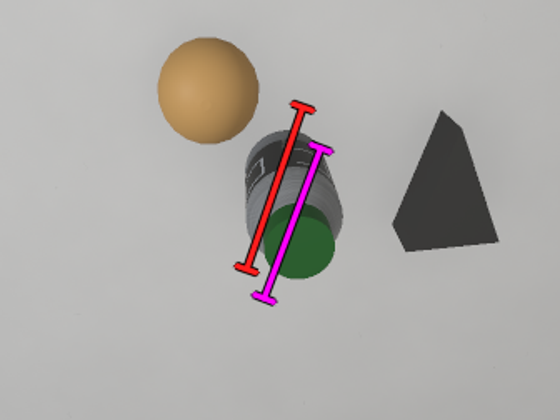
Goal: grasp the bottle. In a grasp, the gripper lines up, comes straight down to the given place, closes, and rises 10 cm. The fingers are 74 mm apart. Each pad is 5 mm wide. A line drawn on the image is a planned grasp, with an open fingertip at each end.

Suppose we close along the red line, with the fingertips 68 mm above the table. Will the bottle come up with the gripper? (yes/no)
no
